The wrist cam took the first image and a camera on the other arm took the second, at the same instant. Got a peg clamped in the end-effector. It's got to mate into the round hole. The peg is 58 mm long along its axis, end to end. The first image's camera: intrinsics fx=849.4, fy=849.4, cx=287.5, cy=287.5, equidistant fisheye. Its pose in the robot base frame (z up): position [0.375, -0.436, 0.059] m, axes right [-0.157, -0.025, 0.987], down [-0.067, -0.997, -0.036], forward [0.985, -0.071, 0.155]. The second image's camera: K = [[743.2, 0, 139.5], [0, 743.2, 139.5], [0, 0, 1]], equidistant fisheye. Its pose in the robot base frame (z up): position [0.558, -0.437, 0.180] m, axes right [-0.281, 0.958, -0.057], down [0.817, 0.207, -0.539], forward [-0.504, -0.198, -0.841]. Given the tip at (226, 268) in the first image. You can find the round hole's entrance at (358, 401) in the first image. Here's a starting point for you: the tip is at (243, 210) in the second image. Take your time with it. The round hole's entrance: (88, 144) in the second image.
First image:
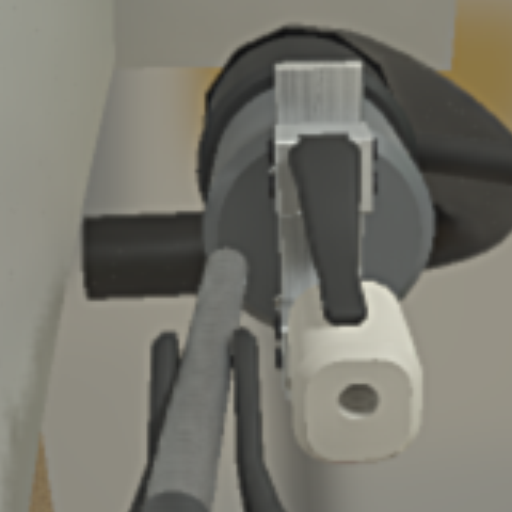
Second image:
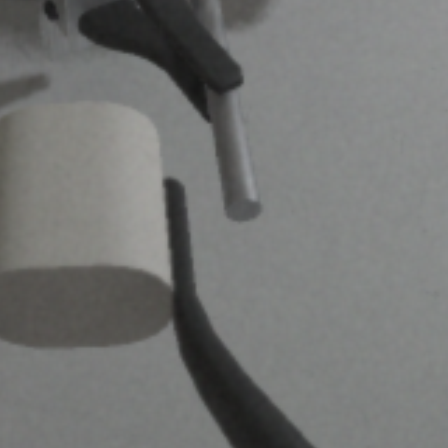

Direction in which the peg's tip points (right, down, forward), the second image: [0.05, 0.73, -0.68]
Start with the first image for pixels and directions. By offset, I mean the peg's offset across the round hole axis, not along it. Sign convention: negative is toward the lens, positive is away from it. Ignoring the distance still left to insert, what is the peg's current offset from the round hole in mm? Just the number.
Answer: -25.6
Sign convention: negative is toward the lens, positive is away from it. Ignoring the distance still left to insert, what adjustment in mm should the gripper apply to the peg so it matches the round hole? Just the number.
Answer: 25.6
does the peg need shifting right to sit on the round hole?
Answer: yes
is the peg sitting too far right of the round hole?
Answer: no
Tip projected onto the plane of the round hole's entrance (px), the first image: (227, 265)
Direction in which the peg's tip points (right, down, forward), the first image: [0.01, -0.40, 0.91]
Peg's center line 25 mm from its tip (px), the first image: (210, 345)
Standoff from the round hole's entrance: 0.9 mm
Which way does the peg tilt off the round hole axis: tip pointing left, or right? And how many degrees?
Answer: 2 degrees right
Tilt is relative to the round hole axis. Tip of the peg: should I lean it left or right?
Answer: Left.
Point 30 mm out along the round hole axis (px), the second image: (87, 10)
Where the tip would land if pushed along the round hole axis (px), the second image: (244, 215)
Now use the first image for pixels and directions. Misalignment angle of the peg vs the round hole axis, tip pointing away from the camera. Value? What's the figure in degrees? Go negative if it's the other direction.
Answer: 0
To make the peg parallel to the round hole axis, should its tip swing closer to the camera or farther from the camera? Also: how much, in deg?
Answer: 0 degrees
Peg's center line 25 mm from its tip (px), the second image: (224, 105)
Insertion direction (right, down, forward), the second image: [0.05, 0.76, -0.65]
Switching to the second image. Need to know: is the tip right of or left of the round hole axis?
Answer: Right
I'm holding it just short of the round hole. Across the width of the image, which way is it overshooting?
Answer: To the right.
